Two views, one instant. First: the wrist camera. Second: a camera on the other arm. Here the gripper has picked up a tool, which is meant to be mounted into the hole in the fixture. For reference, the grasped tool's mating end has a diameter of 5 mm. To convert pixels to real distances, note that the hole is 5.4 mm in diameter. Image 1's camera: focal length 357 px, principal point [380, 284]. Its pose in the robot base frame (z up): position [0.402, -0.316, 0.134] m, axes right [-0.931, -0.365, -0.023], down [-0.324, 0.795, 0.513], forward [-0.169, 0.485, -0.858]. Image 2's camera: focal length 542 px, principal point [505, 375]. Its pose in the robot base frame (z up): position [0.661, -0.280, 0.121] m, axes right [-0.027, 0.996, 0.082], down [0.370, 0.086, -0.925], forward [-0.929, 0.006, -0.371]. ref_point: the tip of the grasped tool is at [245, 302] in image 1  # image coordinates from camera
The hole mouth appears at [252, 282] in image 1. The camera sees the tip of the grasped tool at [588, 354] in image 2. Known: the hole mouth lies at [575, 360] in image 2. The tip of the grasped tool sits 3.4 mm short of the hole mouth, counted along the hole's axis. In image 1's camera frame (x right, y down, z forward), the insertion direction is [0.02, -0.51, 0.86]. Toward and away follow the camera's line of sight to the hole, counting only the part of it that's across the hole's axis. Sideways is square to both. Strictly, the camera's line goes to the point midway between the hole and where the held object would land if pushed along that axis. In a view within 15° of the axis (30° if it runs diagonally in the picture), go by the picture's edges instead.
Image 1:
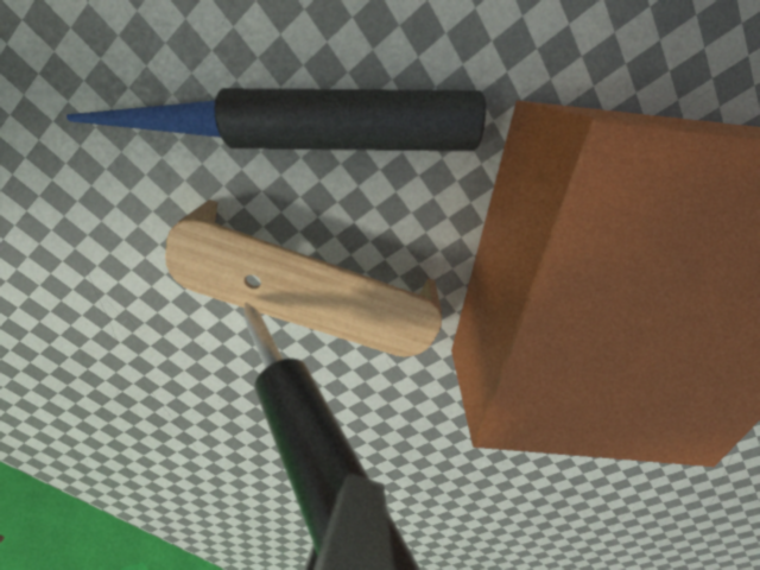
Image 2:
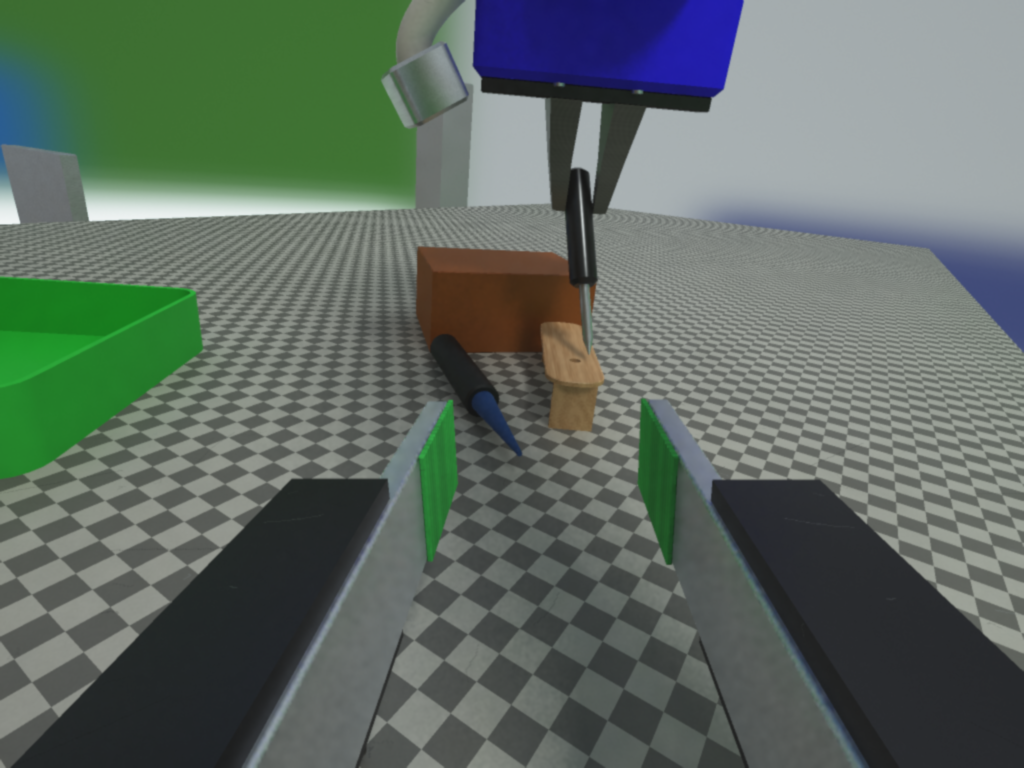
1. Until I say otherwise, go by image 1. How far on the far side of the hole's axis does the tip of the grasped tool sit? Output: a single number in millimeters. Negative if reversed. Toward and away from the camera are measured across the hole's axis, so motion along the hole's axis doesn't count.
5.9

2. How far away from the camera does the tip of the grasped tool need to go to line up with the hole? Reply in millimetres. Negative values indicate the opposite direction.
-5.9

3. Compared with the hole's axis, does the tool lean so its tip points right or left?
Left
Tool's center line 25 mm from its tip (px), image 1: [269, 352]
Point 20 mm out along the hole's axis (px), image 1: [228, 319]
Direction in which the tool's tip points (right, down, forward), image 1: [-0.51, -0.50, 0.70]
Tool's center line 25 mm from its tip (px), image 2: [585, 303]
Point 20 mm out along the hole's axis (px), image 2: [580, 319]
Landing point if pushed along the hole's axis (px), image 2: [587, 361]
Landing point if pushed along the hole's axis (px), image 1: [249, 297]

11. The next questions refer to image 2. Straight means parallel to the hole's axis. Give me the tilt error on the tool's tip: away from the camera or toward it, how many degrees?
Toward the camera, 30.5°

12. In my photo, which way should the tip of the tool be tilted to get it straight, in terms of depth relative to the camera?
Away from the camera
